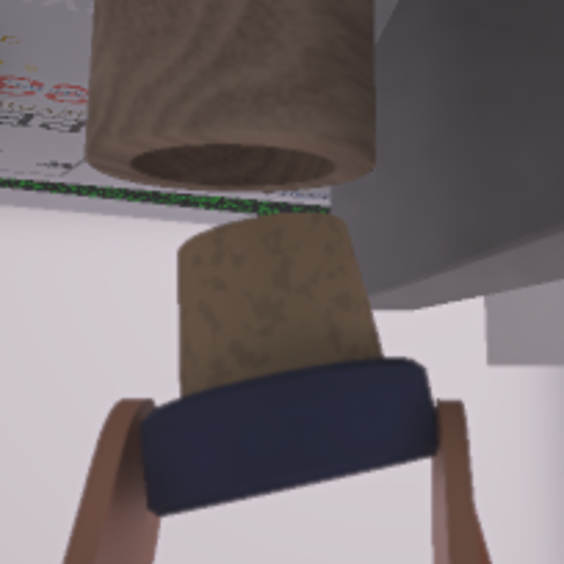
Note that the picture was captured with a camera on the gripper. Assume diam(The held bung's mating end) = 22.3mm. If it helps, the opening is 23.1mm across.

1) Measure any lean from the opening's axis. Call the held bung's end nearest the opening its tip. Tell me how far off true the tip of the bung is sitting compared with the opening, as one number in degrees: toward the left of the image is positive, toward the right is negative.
8.9°

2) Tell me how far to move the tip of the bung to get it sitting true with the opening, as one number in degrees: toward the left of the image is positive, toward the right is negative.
-8.9°

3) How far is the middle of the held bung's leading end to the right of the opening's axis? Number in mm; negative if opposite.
+3.4

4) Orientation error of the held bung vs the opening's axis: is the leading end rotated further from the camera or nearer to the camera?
further

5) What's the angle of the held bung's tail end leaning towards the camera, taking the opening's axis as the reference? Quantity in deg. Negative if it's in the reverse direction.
+9.5

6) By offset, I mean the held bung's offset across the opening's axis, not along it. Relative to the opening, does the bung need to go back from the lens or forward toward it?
Forward toward the lens, 3.6 mm.

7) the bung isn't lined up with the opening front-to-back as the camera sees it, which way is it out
back, away from the camera
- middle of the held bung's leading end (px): (263, 241)
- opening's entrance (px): (235, 167)
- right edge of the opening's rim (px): (335, 169)
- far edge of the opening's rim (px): (236, 186)
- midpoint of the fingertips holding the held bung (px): (297, 413)
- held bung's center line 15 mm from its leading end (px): (283, 369)
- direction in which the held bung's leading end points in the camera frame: [-0.20, -0.92, 0.34]
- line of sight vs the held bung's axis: 73.8°
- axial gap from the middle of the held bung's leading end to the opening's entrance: 8.0 mm
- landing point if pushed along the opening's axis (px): (264, 174)
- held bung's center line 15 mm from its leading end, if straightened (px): (261, 373)
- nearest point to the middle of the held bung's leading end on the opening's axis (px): (233, 237)
